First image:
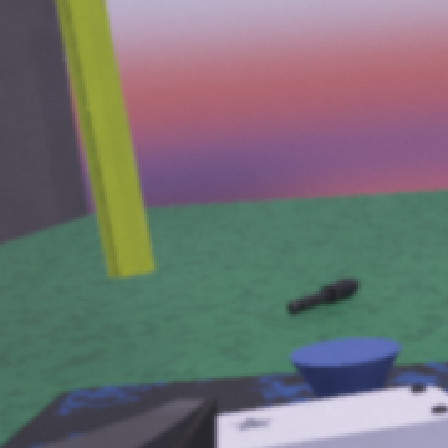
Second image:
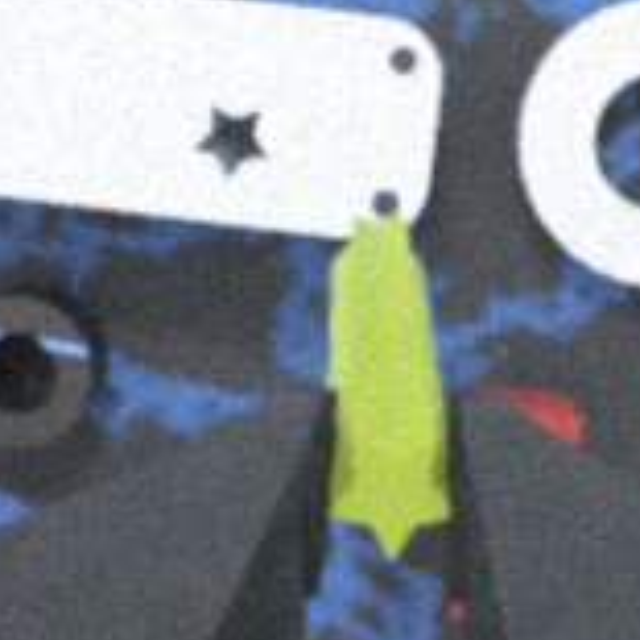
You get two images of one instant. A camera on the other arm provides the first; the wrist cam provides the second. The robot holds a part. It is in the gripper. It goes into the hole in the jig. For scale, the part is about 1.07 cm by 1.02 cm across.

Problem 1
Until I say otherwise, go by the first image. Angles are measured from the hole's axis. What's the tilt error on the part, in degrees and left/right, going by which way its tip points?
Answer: 2.9° right

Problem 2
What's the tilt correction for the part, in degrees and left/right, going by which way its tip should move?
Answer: 2.9° left

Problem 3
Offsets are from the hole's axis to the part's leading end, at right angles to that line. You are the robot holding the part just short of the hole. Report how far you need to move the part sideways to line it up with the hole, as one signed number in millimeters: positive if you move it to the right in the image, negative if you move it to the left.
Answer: +22.4 mm

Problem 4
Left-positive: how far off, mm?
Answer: 22.4 mm

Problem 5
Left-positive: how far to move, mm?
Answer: -22.4 mm

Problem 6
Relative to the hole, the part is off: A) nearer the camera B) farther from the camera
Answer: B

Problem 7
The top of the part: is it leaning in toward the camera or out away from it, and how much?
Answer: Out away from the camera, 6.1 degrees
